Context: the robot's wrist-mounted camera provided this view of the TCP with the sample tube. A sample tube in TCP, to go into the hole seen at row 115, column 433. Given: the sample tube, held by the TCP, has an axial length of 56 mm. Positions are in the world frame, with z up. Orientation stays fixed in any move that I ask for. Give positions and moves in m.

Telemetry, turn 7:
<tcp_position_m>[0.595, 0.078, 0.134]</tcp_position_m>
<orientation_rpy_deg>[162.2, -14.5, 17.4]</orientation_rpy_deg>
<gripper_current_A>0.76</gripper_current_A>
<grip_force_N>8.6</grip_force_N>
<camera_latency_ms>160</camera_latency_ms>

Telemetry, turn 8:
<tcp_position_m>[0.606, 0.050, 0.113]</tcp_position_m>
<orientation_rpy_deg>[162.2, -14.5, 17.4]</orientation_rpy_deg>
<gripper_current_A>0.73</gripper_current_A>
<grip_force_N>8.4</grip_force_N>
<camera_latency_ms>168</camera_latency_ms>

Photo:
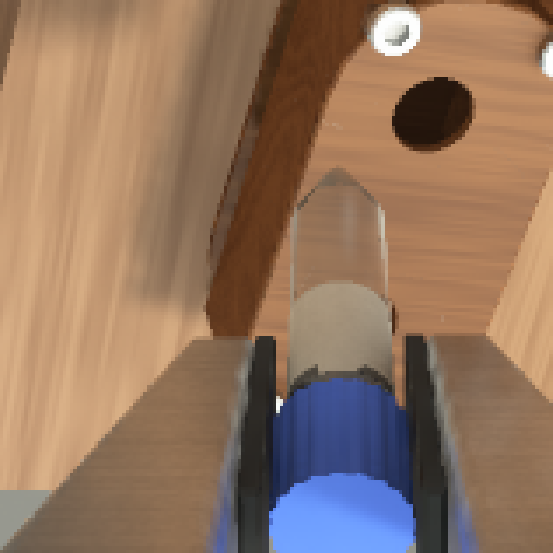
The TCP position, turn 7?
[0.595, 0.078, 0.134]
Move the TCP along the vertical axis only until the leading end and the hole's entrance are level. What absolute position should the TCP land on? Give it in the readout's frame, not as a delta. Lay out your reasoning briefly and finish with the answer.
Now at [0.606, 0.050, 0.113]
Move by [0.000, 0.000, -0.012]
x: 0.606 + 0.000 = 0.606
y: 0.050 + 0.000 = 0.050
z: 0.113 - 0.012 = 0.101
So: [0.606, 0.050, 0.101]
